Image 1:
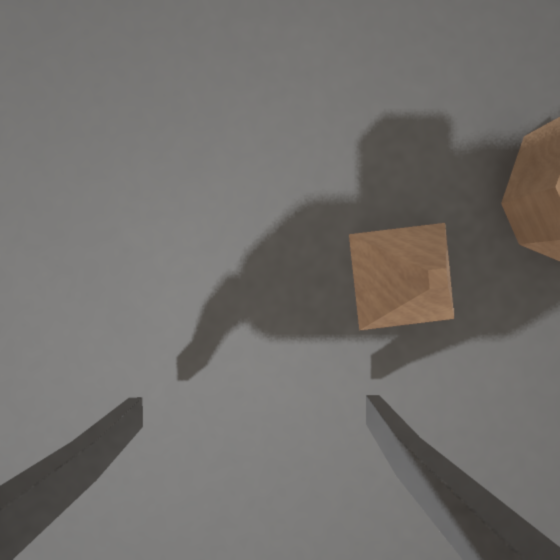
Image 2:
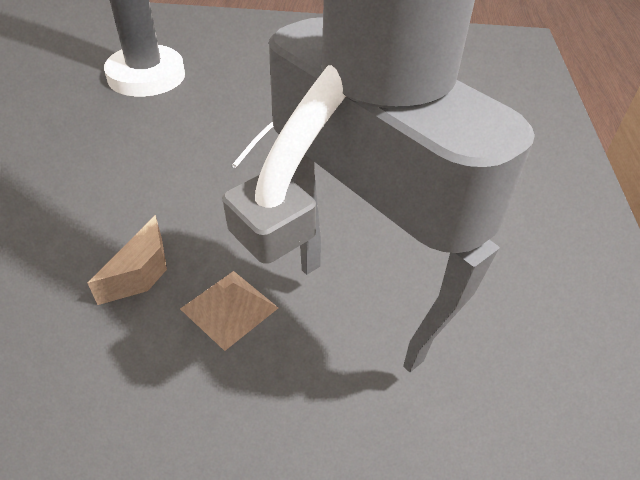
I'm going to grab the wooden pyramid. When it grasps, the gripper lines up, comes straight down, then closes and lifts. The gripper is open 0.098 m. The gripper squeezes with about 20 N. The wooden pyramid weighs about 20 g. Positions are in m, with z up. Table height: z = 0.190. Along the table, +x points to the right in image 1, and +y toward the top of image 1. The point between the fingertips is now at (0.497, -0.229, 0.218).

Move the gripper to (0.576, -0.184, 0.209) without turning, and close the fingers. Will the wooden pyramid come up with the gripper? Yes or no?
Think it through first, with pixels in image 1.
Open fingertips: (319, 306) and (524, 305)
Their height above the table: 0.019 m
Way in: clear.
The fingers overlap it by 0.009 m from their tips.
They meet a corner or a slope.
That's too steep for friction to hold.
Answer: No
